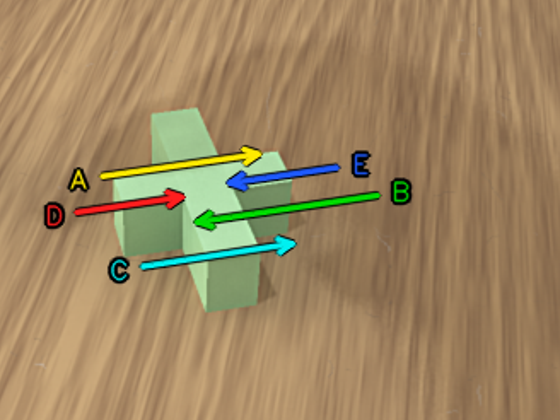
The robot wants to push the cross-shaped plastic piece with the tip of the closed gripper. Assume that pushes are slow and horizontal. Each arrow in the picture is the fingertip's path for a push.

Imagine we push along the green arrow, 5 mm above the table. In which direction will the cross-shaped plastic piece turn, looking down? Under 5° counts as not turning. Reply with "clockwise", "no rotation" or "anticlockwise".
no rotation
